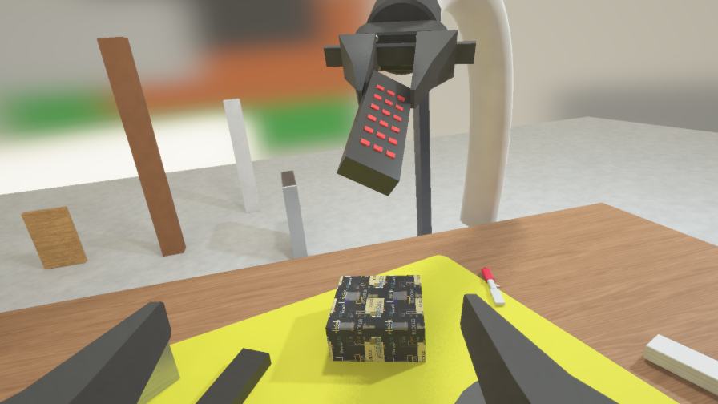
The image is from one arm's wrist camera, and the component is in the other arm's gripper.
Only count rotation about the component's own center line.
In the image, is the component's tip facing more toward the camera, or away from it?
Toward

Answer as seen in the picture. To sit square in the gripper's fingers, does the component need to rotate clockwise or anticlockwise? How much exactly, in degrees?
Anticlockwise, 29°

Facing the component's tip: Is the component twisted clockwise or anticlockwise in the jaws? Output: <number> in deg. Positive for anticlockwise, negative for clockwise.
-29

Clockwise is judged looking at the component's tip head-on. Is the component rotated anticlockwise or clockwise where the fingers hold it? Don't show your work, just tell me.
Clockwise
